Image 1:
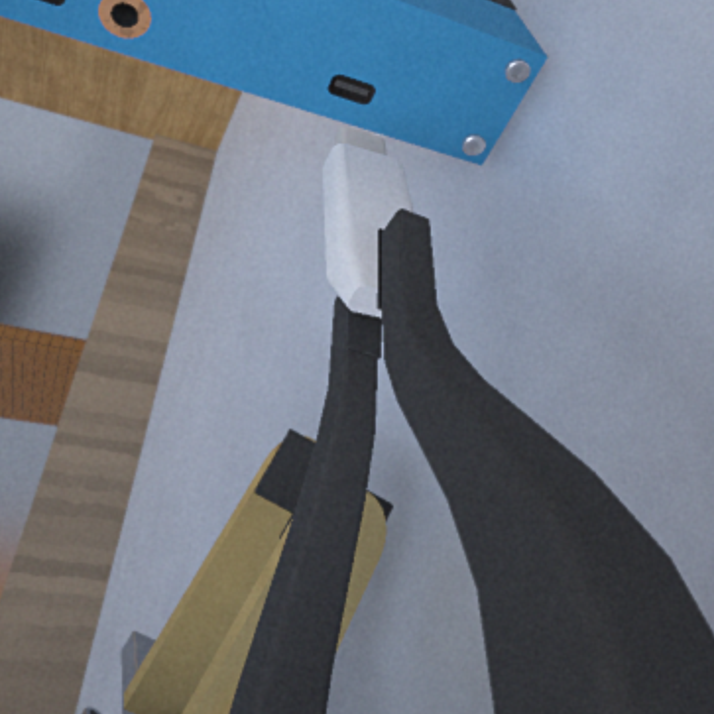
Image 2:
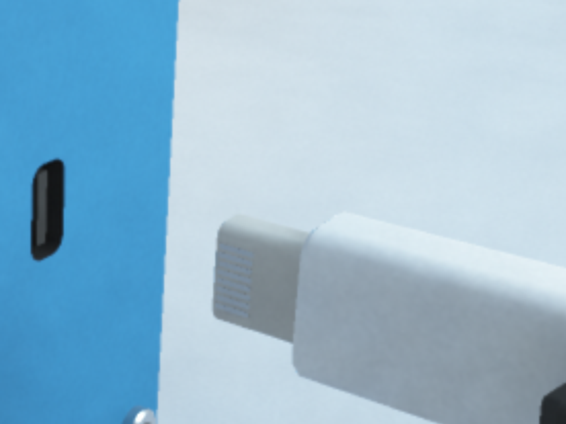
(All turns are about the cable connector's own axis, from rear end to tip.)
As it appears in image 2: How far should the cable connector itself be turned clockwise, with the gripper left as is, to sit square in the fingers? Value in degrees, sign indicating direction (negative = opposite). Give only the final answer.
3

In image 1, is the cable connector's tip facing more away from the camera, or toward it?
away
